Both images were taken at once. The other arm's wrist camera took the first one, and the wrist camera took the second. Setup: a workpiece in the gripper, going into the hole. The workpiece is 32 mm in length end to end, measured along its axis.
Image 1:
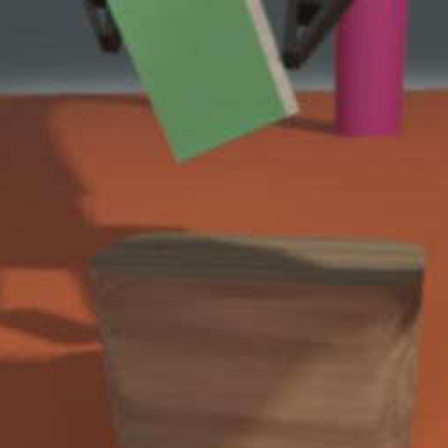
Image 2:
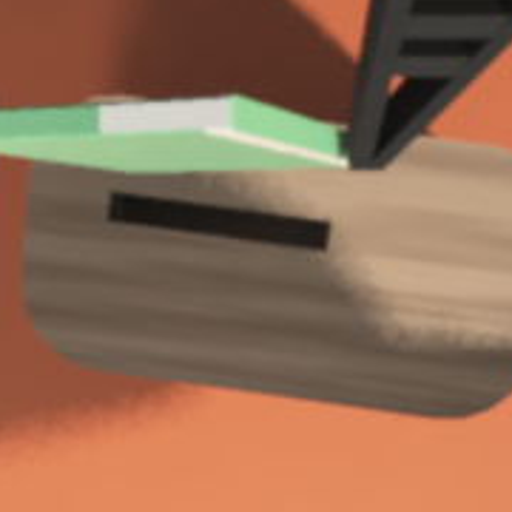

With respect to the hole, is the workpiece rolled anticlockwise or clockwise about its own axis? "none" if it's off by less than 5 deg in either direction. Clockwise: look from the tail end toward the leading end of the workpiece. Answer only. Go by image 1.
anticlockwise

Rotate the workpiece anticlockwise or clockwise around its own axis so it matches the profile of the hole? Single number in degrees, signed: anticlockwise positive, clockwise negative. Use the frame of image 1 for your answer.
-7

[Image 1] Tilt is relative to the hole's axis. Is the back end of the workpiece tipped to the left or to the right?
left

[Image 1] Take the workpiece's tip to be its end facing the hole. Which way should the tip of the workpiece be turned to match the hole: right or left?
Left

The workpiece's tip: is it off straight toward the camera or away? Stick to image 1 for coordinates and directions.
Toward, by 5°.

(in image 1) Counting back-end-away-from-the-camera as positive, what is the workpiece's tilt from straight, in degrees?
5 degrees

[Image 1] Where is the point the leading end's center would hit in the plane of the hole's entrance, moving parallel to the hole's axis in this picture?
(243, 240)

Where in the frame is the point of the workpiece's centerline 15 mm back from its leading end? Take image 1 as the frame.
(203, 51)

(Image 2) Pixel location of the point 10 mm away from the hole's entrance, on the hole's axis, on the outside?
(213, 221)

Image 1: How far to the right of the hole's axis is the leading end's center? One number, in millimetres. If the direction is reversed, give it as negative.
+4.5

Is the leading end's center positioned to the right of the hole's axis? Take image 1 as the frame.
yes

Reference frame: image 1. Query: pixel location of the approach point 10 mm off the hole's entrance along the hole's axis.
(216, 193)

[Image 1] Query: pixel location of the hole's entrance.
(220, 248)

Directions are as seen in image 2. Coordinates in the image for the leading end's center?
(248, 157)

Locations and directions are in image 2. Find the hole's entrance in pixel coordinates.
(218, 221)

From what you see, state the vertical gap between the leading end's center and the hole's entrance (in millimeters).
18.6

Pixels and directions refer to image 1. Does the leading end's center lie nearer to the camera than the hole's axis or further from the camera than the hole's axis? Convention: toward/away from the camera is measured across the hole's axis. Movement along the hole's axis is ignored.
further

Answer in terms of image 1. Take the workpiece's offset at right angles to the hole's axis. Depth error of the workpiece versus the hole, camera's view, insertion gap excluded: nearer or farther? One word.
farther

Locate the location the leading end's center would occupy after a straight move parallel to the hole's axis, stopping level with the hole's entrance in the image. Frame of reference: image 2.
(252, 166)

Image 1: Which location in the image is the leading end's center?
(238, 138)

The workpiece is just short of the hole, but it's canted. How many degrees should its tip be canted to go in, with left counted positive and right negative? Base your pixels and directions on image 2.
+21°

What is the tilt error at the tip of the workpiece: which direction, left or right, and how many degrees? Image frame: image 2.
Right, 21°
